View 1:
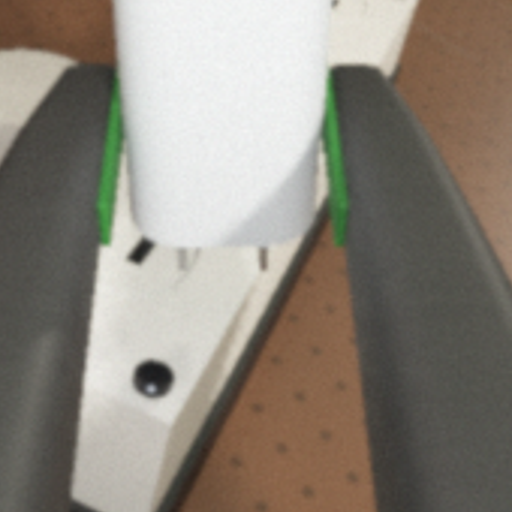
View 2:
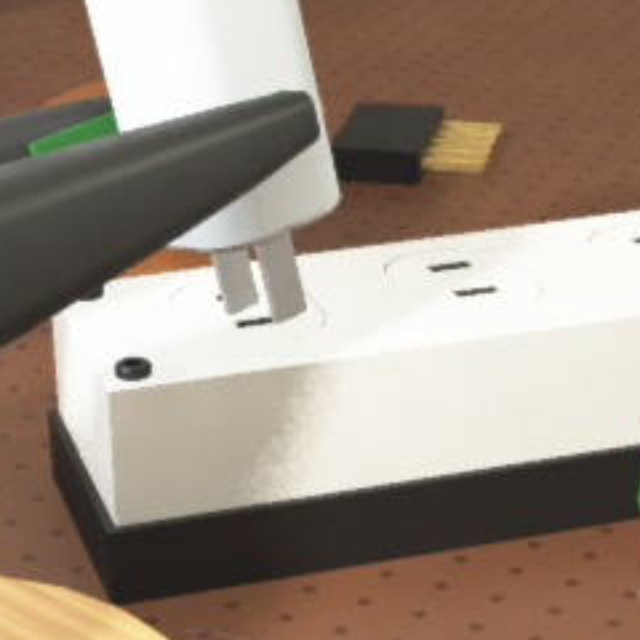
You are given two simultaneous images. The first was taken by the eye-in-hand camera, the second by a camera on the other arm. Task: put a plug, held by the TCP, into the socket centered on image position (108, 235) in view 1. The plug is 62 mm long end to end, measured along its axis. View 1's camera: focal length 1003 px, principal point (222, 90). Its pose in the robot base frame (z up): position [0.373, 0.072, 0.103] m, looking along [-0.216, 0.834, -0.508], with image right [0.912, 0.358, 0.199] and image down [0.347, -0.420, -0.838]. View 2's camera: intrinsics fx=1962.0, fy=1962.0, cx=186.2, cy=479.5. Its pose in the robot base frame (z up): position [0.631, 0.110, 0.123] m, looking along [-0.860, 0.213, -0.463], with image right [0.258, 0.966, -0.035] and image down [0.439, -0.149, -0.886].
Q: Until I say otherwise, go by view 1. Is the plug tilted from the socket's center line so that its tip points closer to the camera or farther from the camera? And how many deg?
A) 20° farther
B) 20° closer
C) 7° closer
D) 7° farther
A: D
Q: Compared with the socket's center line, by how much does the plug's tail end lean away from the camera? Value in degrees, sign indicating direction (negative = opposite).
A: -7
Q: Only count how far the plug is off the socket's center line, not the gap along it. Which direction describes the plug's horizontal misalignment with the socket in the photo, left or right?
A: Right
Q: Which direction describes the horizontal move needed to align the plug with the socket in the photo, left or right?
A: Left
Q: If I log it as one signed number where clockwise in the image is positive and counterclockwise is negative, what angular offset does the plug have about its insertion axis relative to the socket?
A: -22°
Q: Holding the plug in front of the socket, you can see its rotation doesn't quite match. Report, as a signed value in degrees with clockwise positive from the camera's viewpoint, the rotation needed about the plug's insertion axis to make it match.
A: +22 degrees
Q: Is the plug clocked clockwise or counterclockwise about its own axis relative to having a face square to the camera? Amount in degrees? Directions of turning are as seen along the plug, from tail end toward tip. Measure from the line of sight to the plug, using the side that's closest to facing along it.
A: 0°
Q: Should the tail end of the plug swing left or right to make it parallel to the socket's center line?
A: right
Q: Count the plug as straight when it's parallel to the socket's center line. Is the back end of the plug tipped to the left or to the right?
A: left
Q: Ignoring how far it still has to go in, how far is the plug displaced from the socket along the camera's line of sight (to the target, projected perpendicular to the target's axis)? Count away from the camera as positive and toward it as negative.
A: -8.4 mm
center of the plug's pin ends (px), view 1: (222, 258)
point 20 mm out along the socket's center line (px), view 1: (126, 140)
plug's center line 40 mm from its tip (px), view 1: (222, 53)
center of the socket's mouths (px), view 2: (247, 308)
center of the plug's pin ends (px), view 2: (266, 314)
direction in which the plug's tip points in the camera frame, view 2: [0.24, 0.90, 0.36]
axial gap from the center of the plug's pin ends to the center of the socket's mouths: 7.5 mm
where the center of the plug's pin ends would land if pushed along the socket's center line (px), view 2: (267, 356)
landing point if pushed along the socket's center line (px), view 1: (213, 292)
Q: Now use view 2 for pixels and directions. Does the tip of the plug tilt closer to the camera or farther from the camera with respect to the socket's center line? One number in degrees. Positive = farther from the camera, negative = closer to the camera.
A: -5
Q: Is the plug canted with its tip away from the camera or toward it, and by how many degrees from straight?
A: Tip toward the camera, 5°
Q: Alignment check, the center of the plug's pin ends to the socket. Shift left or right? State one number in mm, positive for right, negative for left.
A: -3.2
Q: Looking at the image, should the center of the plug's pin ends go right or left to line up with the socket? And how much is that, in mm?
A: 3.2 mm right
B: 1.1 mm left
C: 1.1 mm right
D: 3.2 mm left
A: D
